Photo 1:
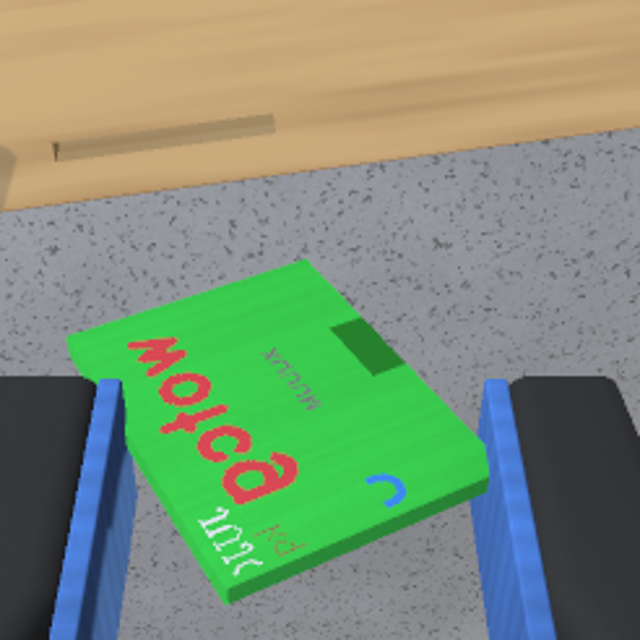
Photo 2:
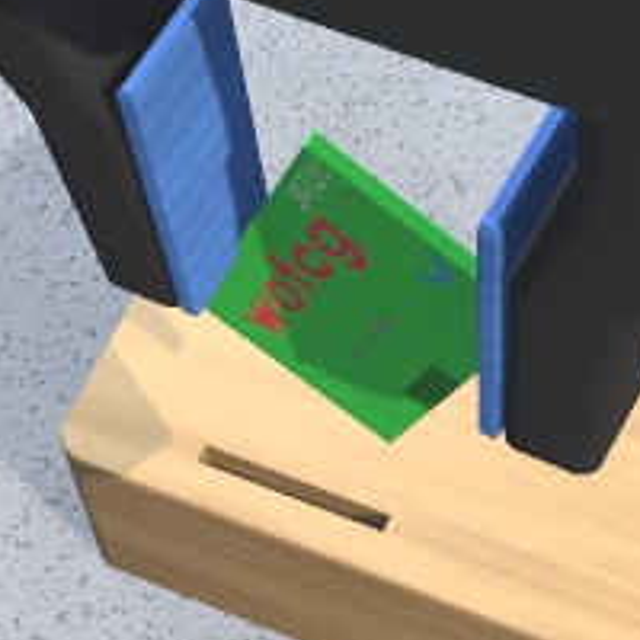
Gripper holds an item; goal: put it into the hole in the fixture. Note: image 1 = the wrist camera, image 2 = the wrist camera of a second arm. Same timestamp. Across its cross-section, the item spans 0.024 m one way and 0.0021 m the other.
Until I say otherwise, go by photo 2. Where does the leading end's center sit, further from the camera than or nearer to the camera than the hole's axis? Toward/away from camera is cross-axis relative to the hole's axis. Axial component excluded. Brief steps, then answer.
Photo 2: leading end at (299, 368), hole at (293, 488)
Photo 1: leading end at (190, 304), hole at (164, 137)
Let g be the gap along the axis, d the offset away from photo 2's camera, and s the offset to the right in photo 2
s ≈ 1.5 mm
In photo 2 it looks 12.1 mm out along the axis: 0.47 g + 0.88 d - 0.01 s = 12.1
In photo 1 it looks 14.9 mm out along the axis: 0.5 g - 0.7 d - 0.51 s = 14.9
Solving: g = 29.0 mm, d = -1.7 mm
Answer: nearer
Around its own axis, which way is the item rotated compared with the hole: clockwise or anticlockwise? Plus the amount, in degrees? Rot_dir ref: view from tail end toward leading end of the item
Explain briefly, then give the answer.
Across its leading end, its midline runs from (202, 296) to (393, 437)
Matched to the hole, that would run from (196, 304) to (397, 428)
So it's rolled about 5° clockwise
Answer: clockwise, 5°
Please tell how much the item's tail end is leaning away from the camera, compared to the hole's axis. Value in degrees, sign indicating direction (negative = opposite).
-12
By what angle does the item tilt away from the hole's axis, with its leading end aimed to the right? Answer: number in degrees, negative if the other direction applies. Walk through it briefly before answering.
Leading end at (299, 368)
30 mm back along its center line: (416, 239)
If it were straight, that would be at (288, 170)
The difference has a component of 124.2 px to the right
At about 11.96 px/mm, that's 124.2 / 11.96 = 10.4 mm
Its tail end leans asin(10.4 / 30) = 20° that way, so its leading end points to the left
Answer: -20
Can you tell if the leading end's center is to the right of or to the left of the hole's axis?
right
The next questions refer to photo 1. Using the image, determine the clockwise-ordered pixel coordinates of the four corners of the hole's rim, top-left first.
(51, 142), (273, 113), (275, 133), (56, 162)
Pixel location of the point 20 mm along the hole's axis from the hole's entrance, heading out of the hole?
(165, 244)
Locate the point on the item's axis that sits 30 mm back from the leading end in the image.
(358, 516)
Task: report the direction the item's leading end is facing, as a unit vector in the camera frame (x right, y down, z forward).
[-0.48, -0.56, 0.67]
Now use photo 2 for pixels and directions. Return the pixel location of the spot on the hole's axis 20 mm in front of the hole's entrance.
(286, 400)
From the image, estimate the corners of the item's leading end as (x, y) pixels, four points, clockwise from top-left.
(207, 288), (398, 429), (388, 444), (196, 304)
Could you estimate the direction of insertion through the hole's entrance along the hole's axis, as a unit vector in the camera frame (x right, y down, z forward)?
[0.00, 0.34, 0.94]
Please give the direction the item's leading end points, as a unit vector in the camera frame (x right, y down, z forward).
[-0.36, 0.15, 0.92]
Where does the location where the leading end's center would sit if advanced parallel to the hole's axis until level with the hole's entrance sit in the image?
(306, 499)
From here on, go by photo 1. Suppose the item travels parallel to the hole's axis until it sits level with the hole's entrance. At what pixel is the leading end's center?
(184, 141)
